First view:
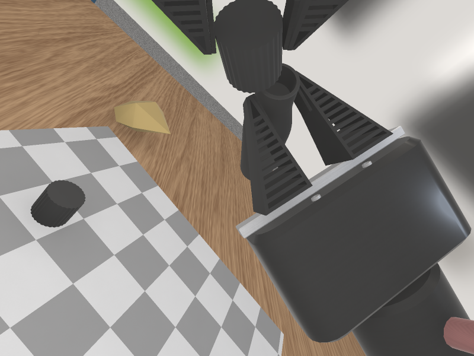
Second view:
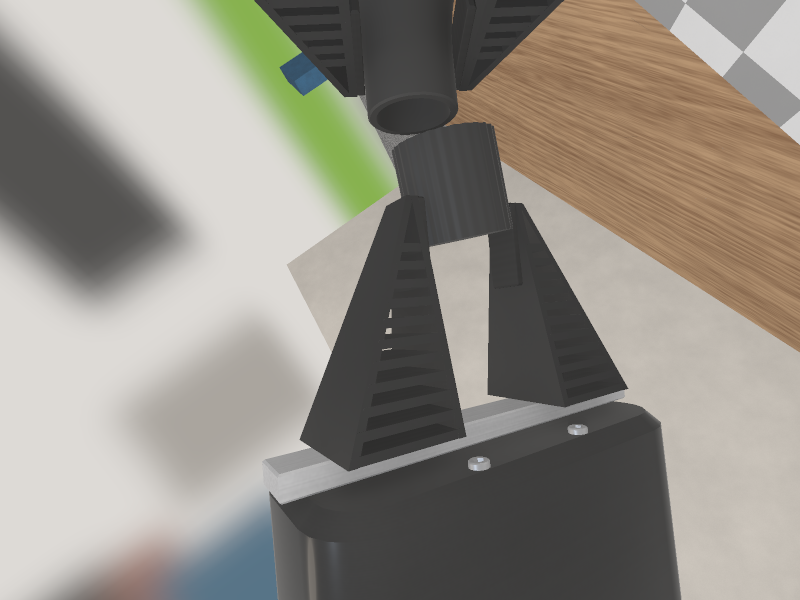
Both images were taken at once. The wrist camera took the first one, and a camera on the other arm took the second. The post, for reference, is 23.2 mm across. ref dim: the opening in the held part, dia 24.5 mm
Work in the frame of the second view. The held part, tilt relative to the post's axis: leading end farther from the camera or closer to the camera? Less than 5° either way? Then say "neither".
closer
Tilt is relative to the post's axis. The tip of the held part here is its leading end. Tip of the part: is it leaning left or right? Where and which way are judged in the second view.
Left.
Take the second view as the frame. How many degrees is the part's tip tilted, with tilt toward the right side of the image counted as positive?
-6°
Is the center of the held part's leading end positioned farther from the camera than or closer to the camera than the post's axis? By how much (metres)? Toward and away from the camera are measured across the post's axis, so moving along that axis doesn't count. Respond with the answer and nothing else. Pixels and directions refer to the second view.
0.0122 m farther
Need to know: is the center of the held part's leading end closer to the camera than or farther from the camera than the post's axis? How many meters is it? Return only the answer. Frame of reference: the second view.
0.0122 m farther
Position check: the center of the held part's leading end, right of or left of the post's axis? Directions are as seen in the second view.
right
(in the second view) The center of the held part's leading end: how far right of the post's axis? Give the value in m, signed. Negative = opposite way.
0.0071
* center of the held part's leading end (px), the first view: (253, 69)
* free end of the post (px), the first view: (278, 80)
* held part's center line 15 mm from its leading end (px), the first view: (250, 46)
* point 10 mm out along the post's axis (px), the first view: (281, 67)
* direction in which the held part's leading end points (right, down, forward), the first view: [0.13, 0.31, 0.94]
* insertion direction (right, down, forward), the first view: [-0.03, 0.28, 0.96]
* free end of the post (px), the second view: (413, 116)
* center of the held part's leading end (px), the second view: (442, 141)
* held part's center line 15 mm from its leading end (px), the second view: (452, 194)
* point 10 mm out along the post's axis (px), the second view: (417, 154)
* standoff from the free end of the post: 0.0026 m
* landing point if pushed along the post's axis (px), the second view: (441, 132)
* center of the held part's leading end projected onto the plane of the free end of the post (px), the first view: (253, 72)
